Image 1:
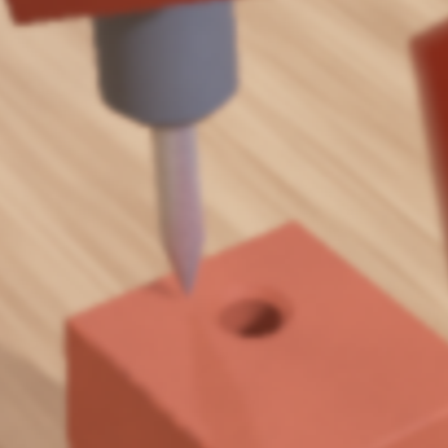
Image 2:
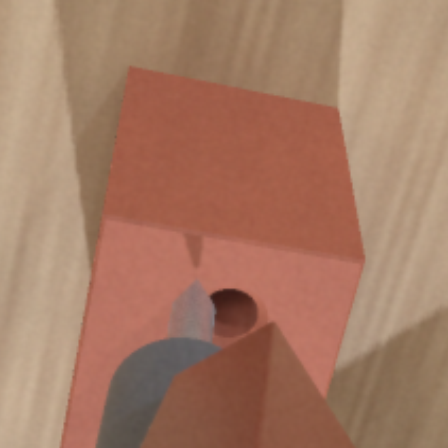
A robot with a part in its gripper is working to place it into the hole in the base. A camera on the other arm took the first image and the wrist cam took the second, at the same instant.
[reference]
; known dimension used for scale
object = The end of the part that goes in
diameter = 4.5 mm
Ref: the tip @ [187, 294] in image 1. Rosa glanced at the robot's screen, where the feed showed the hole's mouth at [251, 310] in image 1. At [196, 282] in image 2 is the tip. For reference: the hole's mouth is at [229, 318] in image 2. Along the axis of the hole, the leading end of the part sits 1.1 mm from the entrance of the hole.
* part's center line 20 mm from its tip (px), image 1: [172, 123]
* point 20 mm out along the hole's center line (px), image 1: [255, 142]
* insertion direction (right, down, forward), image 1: [-0.03, 0.83, 0.55]
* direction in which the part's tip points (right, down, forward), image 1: [0.05, 0.85, 0.53]
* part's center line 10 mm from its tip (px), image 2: [191, 326]
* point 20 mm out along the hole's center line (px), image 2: [229, 428]
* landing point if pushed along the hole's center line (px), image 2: [196, 277]
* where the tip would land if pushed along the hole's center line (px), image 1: [187, 303]

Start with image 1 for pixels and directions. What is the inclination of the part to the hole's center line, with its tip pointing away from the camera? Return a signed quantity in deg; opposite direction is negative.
-1

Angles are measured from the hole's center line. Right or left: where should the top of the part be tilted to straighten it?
right

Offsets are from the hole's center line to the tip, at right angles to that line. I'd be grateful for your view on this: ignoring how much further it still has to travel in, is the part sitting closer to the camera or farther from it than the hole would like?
farther

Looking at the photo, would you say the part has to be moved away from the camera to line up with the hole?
No

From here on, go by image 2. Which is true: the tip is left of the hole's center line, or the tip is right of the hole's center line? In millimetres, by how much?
3.6 mm left

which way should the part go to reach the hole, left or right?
right
